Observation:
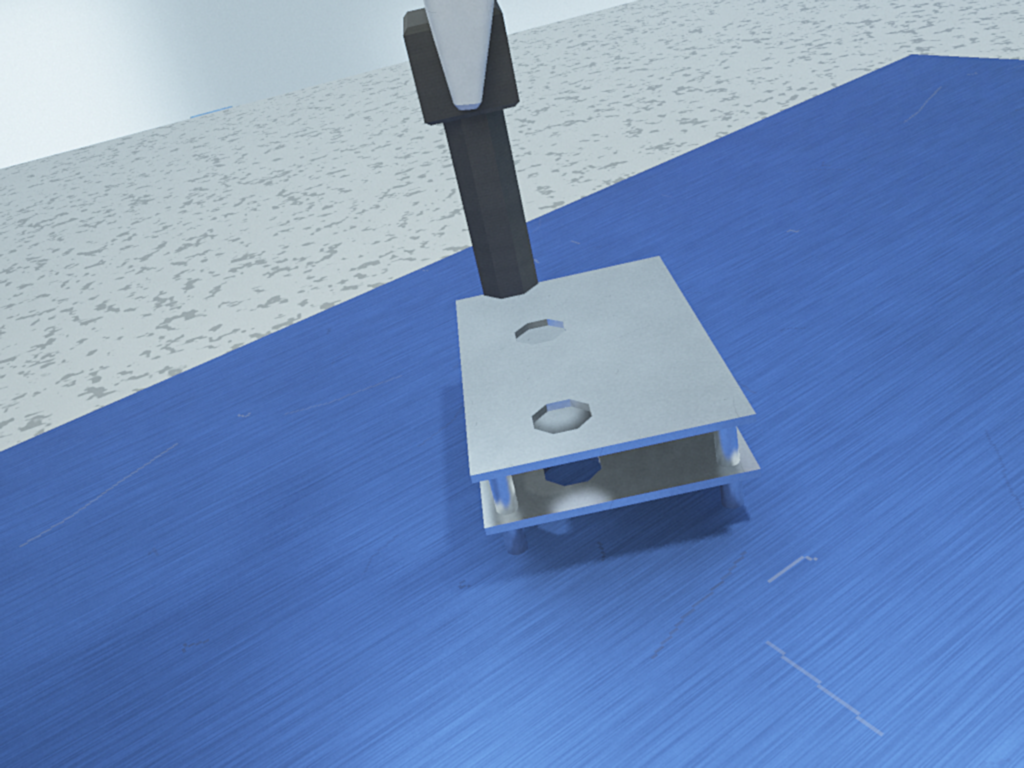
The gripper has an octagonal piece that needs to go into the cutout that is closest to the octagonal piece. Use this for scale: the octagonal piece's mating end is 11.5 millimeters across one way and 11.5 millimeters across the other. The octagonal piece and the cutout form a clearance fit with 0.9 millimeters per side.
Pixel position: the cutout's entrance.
[561, 416]

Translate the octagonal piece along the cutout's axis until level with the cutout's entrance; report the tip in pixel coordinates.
[539, 420]

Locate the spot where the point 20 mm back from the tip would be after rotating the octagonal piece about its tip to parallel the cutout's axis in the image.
[490, 192]

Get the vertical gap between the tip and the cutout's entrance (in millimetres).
33.7

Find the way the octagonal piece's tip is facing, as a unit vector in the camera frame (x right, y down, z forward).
[0.19, 0.83, 0.52]

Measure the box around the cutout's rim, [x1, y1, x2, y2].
[531, 399, 591, 433]

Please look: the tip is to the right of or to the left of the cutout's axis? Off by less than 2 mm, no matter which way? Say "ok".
left

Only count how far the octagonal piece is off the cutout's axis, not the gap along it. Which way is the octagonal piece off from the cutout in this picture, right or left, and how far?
Left, 5.0 mm

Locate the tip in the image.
[510, 284]

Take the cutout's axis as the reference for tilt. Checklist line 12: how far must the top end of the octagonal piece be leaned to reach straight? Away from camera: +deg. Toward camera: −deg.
2°

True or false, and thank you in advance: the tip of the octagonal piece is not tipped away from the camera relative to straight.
False

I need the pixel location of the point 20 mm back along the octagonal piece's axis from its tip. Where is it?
[490, 194]

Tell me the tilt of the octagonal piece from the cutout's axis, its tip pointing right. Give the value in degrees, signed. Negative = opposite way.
0
